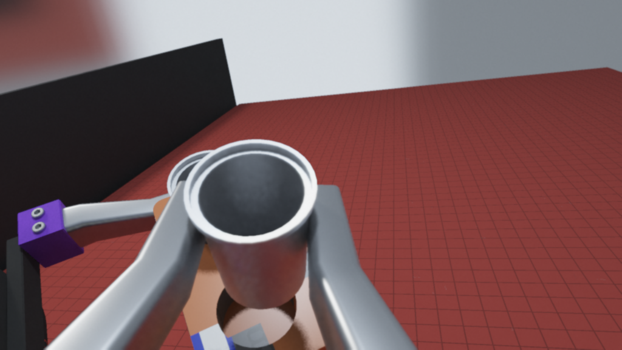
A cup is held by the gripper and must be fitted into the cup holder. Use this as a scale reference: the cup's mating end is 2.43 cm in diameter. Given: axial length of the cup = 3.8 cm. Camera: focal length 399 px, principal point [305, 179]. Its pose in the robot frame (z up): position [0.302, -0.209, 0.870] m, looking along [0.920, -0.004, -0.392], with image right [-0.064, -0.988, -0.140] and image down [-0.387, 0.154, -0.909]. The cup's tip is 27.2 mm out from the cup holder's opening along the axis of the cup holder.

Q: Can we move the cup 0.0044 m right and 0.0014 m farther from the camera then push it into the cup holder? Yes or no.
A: No. That move goes the wrong way. Move the cup 0.0044 m left and 0.0014 m farther from the camera. Then push it straight in.
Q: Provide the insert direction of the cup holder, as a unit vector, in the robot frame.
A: [0.45, 0.10, -0.89]
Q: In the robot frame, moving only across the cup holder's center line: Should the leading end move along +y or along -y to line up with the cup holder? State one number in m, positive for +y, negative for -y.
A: 0.0045
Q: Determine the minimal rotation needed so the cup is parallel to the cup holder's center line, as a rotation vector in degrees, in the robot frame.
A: [0, 0, 0]
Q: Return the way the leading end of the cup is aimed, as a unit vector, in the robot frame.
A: [0.45, 0.10, -0.89]
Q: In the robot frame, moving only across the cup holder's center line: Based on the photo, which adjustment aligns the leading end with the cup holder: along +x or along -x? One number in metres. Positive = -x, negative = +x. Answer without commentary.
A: -0.0006
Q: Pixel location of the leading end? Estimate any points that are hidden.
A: [264, 268]
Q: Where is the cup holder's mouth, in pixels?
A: [256, 306]
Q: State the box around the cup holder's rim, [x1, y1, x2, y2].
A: [216, 269, 296, 347]
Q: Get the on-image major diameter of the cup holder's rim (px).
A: 83 px
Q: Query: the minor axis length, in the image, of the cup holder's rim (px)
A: 76 px
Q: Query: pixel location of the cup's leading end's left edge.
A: [222, 278]
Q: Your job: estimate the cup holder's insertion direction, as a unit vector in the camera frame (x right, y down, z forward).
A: [0.00, 0.65, 0.76]
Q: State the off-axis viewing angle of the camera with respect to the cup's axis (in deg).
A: 28°
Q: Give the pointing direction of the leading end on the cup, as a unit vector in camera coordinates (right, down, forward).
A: [0.00, 0.65, 0.76]
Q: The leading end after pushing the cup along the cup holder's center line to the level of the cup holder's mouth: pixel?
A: [270, 307]
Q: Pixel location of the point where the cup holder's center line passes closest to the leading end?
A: [248, 267]
